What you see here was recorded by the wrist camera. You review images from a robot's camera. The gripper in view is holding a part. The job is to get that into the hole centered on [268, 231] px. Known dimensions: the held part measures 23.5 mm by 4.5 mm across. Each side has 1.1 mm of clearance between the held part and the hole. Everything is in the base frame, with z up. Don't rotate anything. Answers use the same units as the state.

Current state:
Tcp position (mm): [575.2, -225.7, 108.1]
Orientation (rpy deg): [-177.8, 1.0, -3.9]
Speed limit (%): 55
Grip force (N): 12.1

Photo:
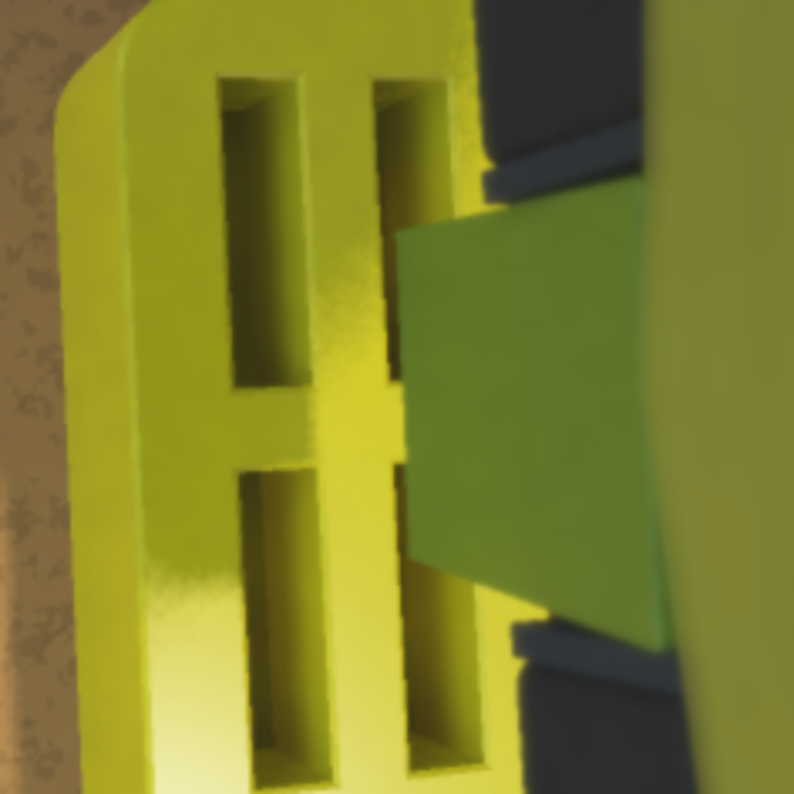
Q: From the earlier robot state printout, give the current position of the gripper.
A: [575.2, -225.7, 108.1]

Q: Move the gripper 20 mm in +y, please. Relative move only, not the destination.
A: [0.0, 20.0, 0.0]
